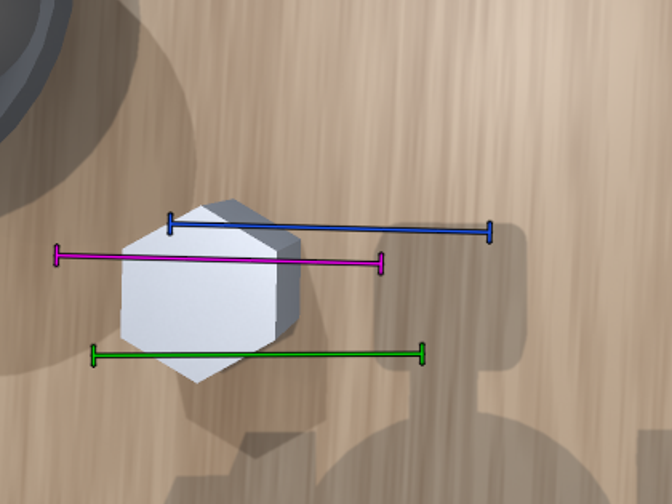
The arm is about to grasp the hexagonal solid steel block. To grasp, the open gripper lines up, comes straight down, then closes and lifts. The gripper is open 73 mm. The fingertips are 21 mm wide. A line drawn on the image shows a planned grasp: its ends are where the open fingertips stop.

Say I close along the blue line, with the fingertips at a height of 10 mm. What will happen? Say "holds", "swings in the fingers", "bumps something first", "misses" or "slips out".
bumps something first
